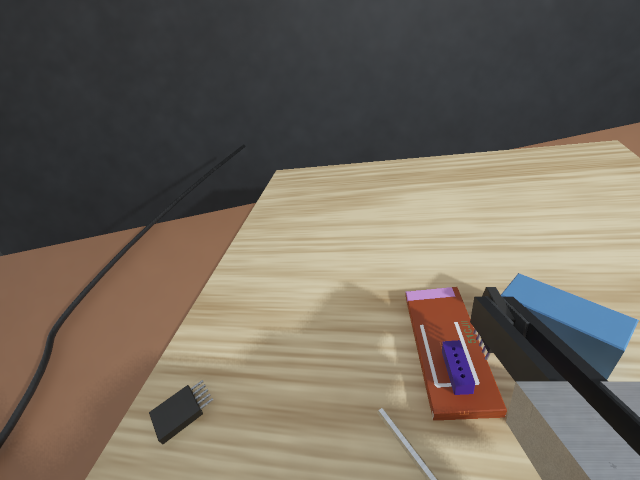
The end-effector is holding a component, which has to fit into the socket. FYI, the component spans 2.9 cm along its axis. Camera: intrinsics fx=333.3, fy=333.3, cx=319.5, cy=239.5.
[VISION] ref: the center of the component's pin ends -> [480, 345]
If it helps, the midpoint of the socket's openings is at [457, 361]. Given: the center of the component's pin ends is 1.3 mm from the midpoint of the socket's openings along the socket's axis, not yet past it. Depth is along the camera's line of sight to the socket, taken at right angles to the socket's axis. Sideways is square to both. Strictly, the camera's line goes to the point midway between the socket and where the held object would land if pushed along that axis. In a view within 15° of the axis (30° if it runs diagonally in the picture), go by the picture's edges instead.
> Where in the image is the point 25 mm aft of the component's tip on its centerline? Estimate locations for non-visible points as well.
[497, 309]
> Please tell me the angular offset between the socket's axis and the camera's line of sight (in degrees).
33°
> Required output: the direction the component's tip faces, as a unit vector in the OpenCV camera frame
[0.00, 0.80, 0.60]
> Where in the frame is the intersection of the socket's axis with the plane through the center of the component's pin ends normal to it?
[458, 359]
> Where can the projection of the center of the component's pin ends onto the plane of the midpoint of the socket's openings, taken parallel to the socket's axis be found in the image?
[479, 347]
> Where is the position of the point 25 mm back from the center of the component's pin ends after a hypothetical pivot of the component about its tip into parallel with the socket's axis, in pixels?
[486, 310]
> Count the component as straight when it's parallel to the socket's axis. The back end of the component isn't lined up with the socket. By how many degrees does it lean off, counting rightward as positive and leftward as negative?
+9°
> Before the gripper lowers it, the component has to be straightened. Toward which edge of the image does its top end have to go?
Left
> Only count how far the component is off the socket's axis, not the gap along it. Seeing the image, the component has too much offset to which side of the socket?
The right
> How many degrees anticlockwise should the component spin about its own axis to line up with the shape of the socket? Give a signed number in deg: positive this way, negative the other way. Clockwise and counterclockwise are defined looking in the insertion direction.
-2
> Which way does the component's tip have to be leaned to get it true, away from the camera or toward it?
Away
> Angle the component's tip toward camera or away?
away
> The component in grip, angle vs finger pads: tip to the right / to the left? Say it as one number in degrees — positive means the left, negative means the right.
0
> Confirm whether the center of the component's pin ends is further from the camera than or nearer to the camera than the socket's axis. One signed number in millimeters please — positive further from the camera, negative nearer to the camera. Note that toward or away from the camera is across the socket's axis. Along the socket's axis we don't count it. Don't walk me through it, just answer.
10.7
